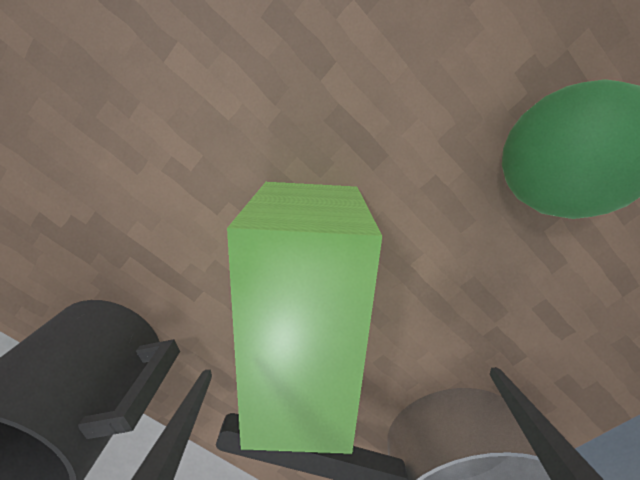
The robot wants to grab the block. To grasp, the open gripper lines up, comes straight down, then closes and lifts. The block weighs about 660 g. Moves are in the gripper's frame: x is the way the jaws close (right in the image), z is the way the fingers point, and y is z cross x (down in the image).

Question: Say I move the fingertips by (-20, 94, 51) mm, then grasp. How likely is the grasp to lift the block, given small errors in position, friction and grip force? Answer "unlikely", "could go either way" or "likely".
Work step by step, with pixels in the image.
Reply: Open fingertips: (228, 422) and (390, 421)
Their height above the table: 66 mm
Way in: clear.
Between the pads: nothing. They close 6 mm to the side of it.
Answer: unlikely

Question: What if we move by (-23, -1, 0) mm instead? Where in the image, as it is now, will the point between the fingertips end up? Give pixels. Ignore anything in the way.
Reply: (289, 370)

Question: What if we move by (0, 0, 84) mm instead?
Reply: (338, 268)

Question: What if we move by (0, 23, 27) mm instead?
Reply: (344, 365)

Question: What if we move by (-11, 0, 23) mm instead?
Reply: (320, 331)

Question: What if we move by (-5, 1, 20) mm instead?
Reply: (333, 338)

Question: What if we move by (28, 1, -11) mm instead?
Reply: (434, 397)

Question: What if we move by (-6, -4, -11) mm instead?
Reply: (337, 389)
